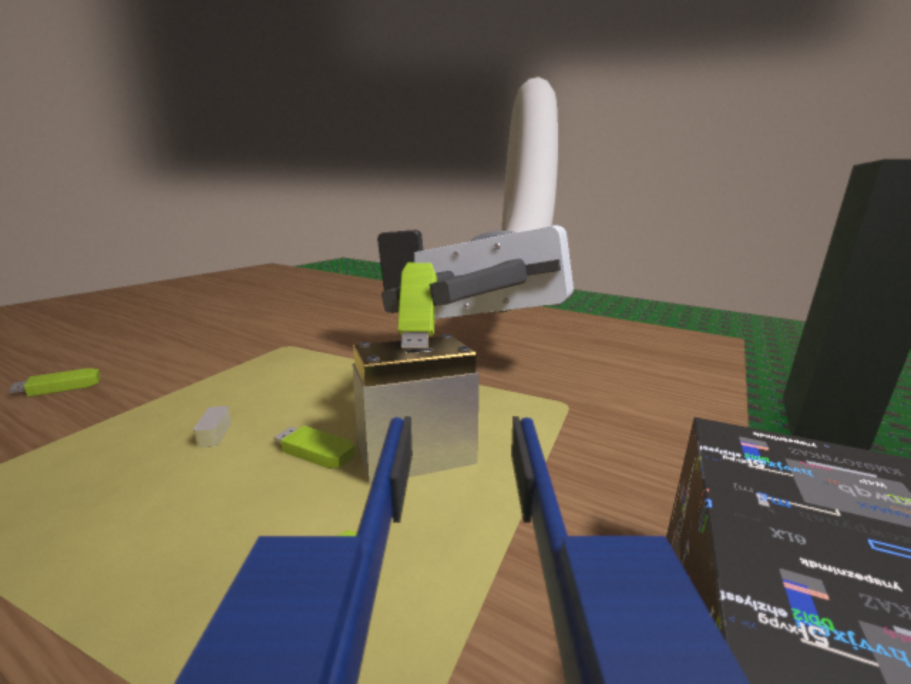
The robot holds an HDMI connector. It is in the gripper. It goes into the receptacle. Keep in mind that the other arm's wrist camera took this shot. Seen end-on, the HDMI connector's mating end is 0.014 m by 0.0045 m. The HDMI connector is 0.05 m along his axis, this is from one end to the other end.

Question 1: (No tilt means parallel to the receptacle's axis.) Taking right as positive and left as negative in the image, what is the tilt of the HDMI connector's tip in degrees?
-5.1°

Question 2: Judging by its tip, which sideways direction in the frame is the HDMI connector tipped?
Left

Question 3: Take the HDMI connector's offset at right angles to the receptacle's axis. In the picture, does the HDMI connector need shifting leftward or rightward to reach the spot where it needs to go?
It needs shifting rightward.

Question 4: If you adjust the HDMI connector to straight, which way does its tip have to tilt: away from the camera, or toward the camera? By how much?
Away from the camera, 31.4 degrees

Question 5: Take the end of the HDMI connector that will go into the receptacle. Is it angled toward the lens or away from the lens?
Toward the lens
